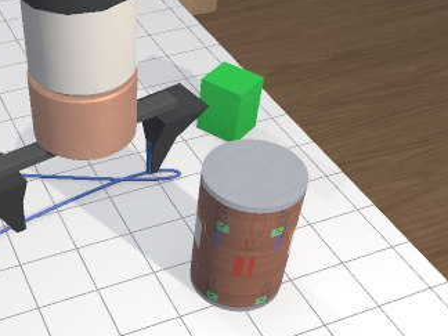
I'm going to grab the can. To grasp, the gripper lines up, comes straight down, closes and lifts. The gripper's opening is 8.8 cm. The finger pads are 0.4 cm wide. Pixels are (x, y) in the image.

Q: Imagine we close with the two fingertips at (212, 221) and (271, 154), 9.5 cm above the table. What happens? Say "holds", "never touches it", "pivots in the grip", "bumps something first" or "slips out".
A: holds
